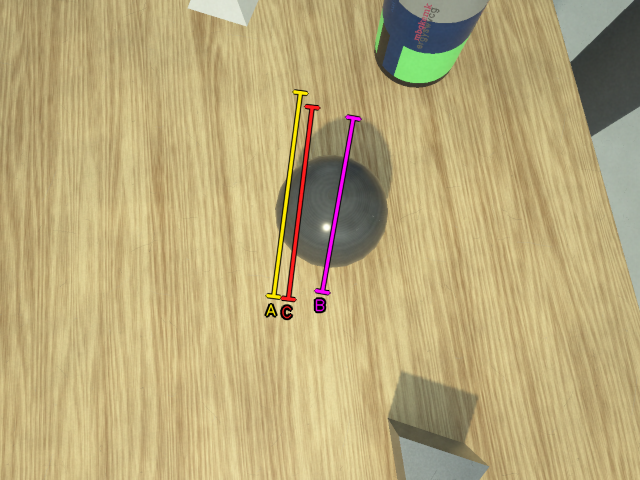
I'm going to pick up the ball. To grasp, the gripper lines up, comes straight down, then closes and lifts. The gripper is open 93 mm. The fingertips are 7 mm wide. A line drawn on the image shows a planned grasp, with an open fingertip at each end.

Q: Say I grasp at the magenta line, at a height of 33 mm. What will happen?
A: It's held firmly, and lifts cleanly.
